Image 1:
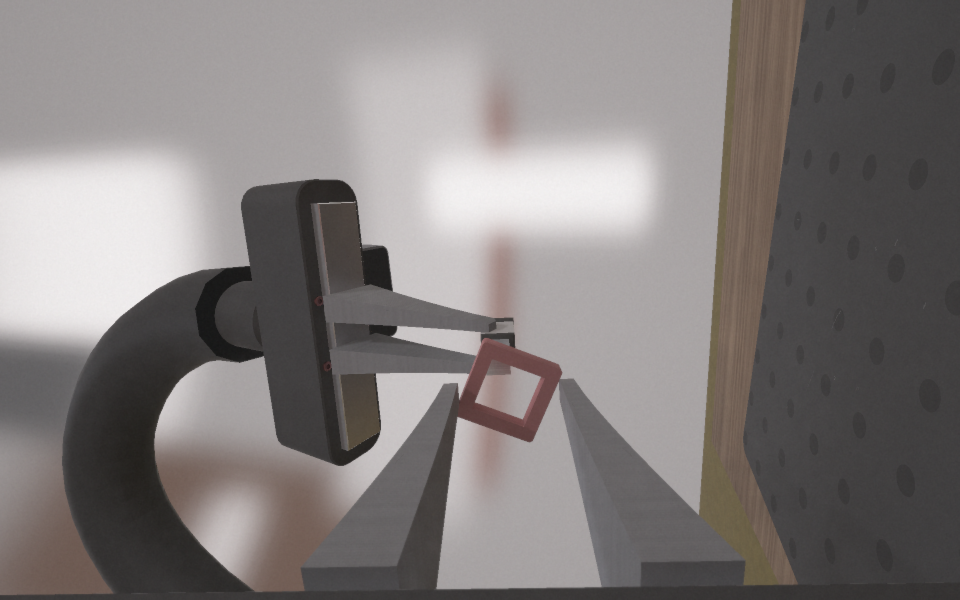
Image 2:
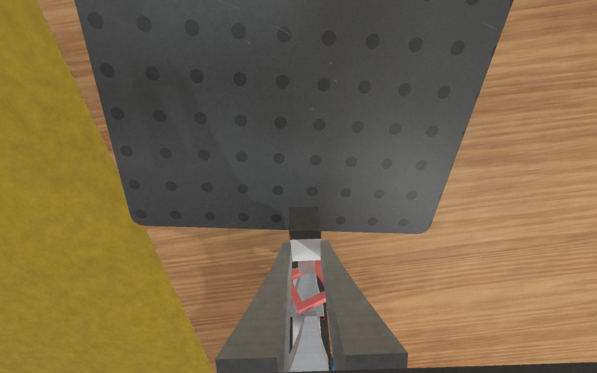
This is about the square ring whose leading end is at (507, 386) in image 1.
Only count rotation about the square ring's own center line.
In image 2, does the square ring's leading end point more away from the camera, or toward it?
Toward
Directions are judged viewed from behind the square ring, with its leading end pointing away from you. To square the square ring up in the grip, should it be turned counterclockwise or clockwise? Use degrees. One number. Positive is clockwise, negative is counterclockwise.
-24
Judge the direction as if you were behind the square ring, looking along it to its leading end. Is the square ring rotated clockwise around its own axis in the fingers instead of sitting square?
Yes
